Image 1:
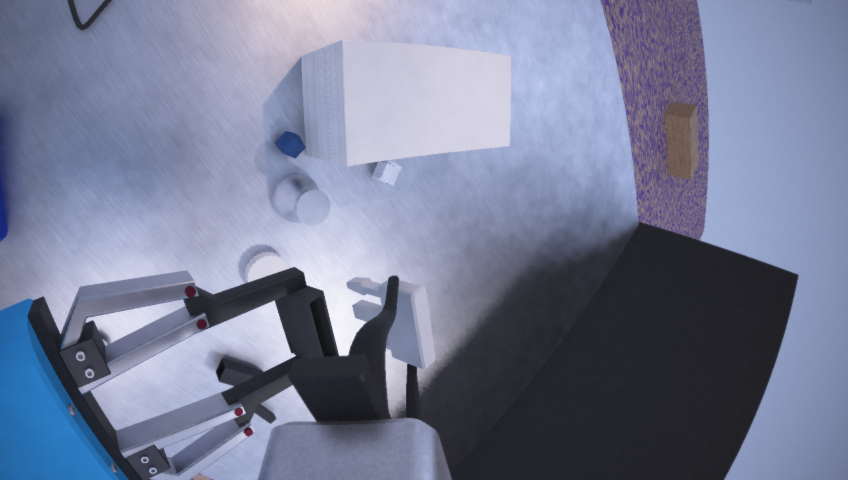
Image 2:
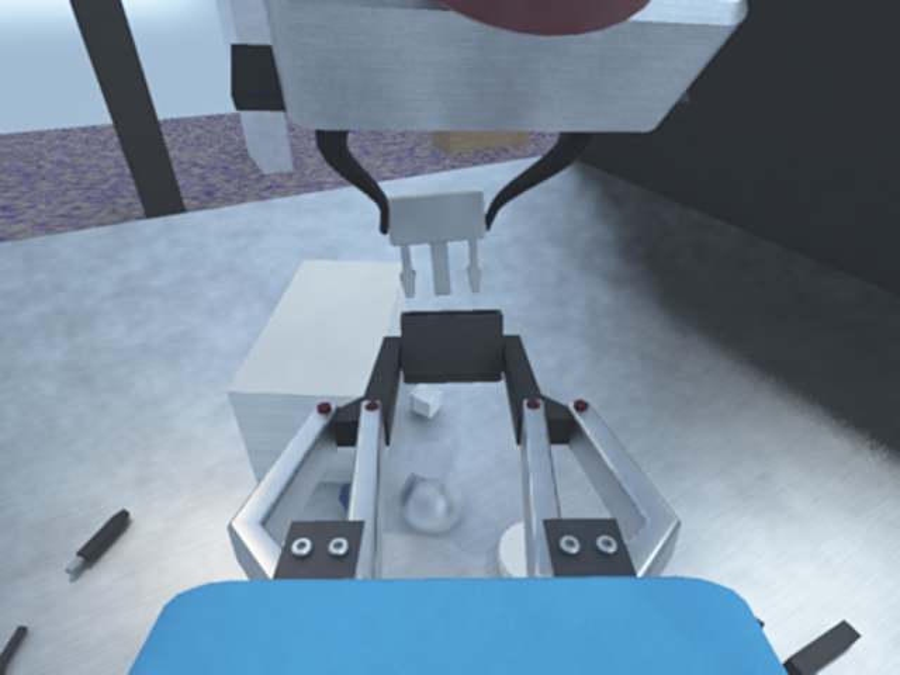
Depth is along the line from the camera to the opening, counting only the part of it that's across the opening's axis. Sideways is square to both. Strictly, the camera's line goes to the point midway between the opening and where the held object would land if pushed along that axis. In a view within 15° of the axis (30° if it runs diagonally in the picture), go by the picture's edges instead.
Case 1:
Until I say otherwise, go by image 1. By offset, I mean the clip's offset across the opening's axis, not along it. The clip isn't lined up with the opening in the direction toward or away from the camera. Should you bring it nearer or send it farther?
Nearer
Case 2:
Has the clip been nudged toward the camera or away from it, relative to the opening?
Away from it
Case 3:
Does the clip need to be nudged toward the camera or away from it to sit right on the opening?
Toward it
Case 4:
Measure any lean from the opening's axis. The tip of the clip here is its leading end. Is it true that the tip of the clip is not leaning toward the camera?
Yes
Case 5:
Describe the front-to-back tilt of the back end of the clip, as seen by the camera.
Leaning toward the camera
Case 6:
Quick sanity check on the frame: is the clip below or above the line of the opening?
Above
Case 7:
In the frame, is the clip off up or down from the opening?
up
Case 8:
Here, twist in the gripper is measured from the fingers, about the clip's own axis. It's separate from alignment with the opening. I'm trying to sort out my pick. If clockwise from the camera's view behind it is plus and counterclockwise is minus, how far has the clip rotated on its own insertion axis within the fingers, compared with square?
10°
